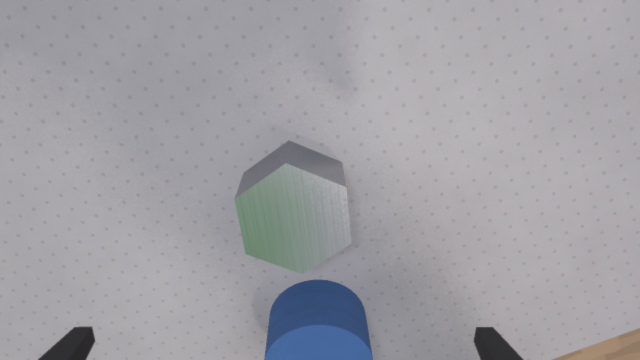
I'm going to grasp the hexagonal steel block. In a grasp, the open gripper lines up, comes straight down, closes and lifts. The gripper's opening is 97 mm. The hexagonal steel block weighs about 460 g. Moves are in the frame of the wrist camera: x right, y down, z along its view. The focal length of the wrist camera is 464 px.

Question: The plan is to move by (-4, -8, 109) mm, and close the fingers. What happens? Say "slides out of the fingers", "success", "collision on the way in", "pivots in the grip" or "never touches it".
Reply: slides out of the fingers
